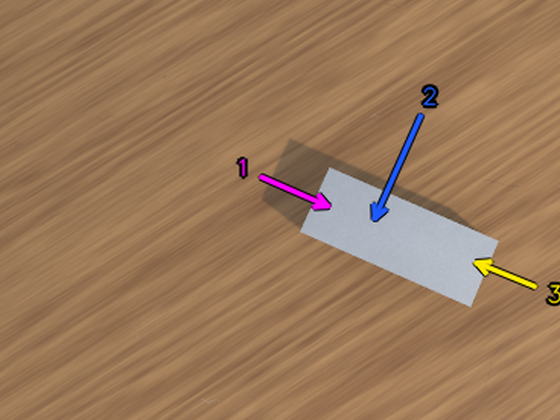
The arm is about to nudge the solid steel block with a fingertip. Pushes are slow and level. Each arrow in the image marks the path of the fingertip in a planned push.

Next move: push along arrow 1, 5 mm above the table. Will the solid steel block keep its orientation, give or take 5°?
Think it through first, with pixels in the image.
The push goes from (261, 177) to (327, 206).
In the image, it goes mostly right.
The center of mass is at (400, 237).
The push's line passes through the center of mass.
Pushing right, through the center of mass, slides it with almost no turn.
Answer: Yes.
